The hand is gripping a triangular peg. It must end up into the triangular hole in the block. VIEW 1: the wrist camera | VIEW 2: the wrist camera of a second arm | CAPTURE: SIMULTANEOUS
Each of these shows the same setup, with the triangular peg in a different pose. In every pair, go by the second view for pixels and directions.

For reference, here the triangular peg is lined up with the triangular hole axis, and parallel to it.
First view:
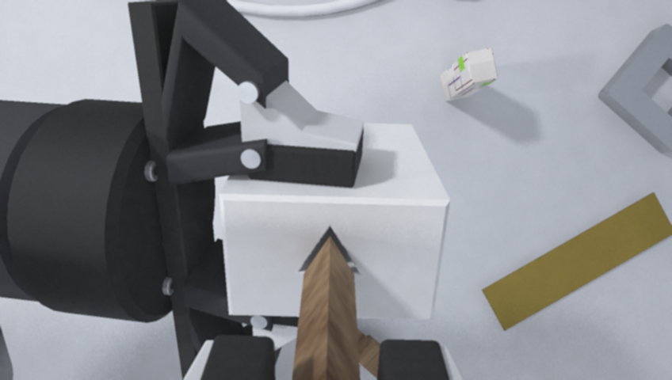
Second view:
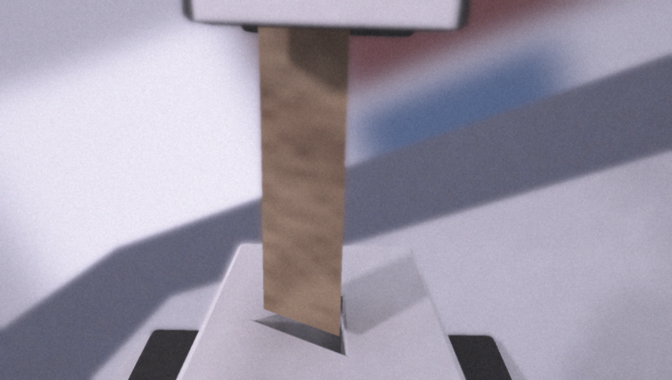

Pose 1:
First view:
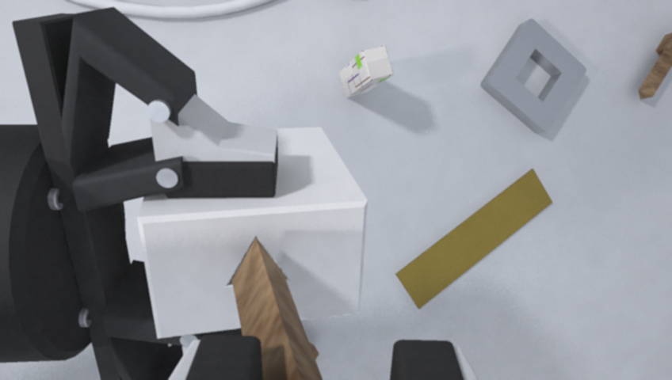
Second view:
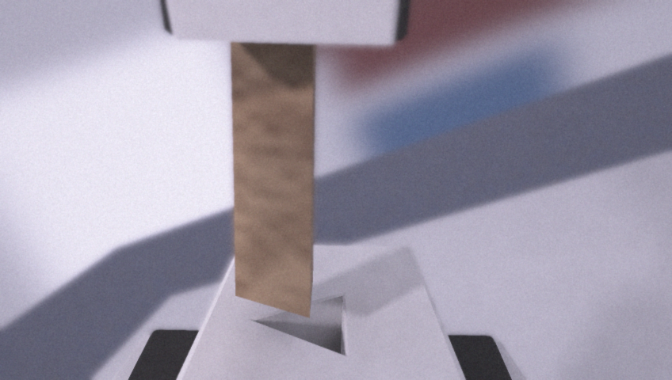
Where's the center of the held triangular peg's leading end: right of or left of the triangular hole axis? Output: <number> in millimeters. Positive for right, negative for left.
-3.7

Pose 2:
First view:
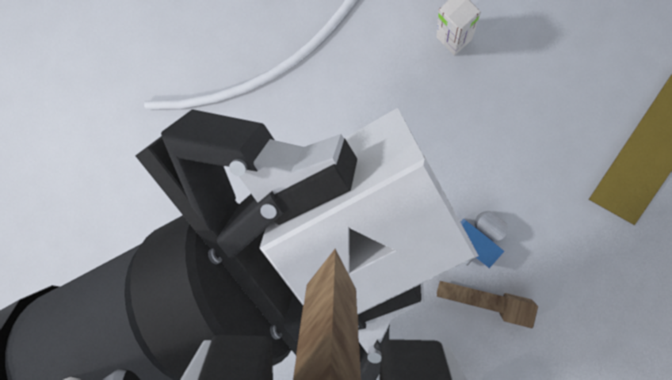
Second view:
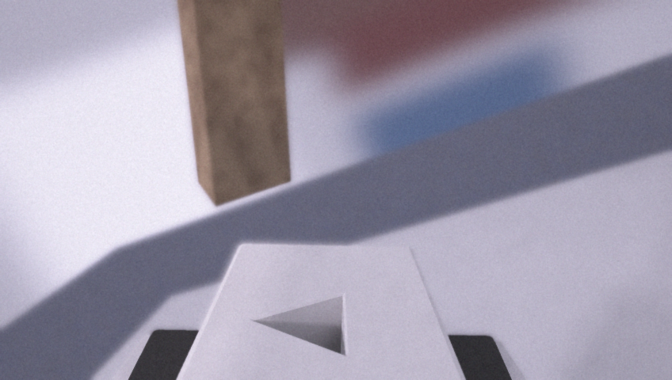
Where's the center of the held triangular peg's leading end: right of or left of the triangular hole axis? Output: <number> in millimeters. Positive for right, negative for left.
-9.5
